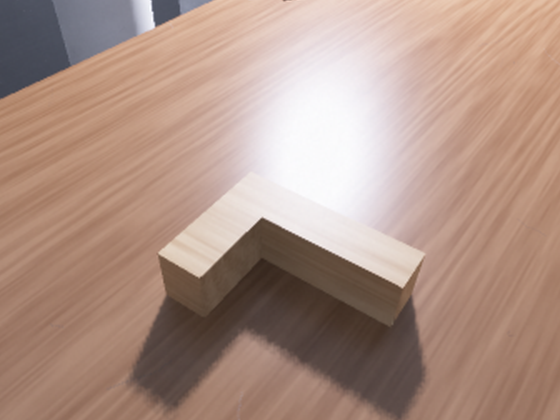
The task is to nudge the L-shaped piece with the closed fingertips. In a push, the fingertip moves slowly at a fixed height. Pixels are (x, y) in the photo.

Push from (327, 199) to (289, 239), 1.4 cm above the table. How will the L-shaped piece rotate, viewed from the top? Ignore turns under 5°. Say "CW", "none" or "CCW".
none
